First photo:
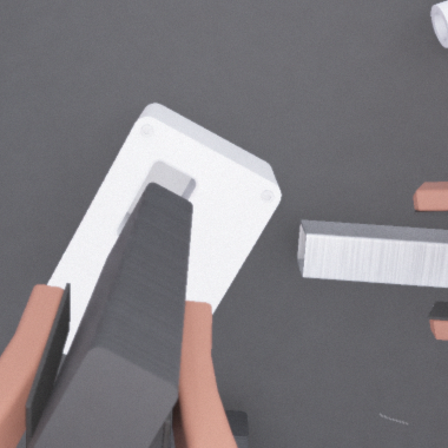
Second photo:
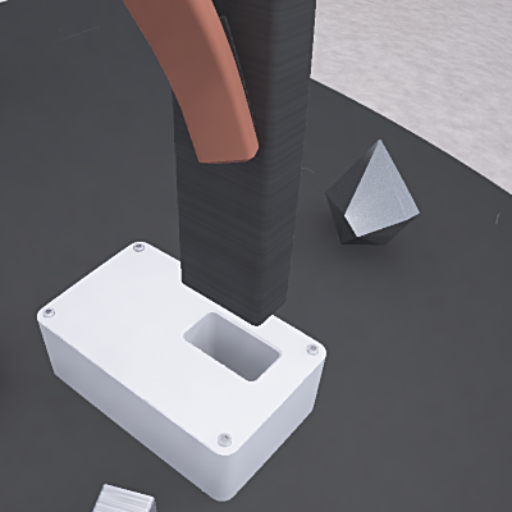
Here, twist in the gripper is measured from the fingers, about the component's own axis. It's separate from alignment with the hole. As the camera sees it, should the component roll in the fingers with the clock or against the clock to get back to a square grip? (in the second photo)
against the clock
